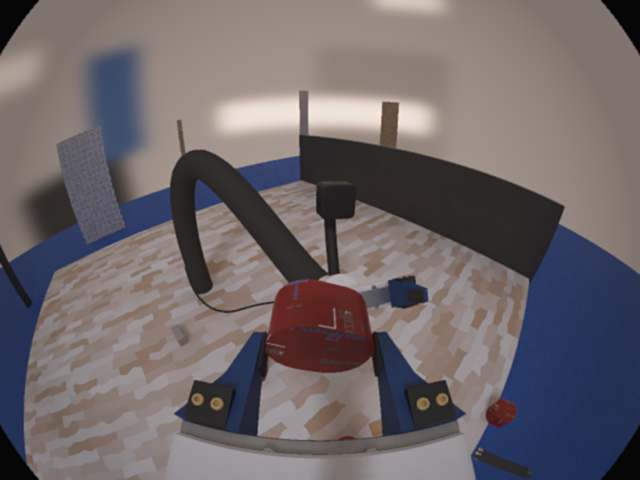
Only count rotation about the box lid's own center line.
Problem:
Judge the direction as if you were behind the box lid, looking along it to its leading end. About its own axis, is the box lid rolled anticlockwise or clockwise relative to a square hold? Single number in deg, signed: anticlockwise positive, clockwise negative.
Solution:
-18

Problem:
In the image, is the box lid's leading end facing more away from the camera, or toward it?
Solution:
Away

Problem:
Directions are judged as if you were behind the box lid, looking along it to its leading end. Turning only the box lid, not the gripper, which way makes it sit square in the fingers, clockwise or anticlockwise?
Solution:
Anticlockwise

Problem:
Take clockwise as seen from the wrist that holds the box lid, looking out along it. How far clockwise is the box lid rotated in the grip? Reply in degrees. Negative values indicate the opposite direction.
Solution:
18

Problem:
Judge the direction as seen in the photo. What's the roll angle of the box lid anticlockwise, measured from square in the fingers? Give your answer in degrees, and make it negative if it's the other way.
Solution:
-18
